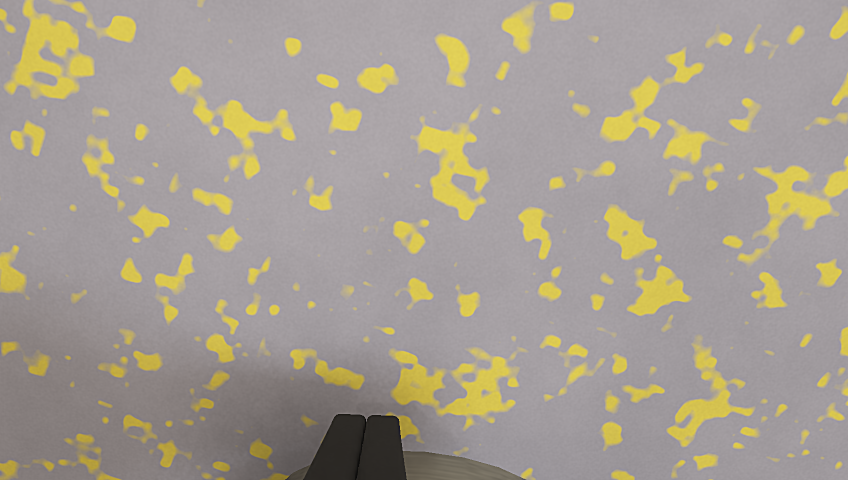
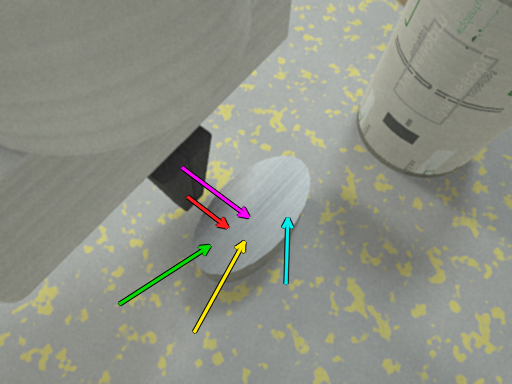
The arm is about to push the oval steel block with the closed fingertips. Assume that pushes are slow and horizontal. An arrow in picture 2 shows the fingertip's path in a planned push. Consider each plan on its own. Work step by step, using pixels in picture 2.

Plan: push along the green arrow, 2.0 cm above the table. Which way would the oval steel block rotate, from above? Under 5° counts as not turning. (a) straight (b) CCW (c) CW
Center of mass: (253, 219)
Path: (120, 303) to (208, 246)
The line of the push goes through the center of mass.
That leaves almost no lever to turn it.
Answer: a

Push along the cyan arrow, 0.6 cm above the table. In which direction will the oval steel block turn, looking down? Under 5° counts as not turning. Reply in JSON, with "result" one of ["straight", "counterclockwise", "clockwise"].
Center of mass: (253, 219)
Path: (286, 283) to (287, 219)
Looking along the push, its line passes 1.8 cm right of the center of mass.
Pushing on the right turns it counterclockwise.
Answer: {"result": "counterclockwise"}
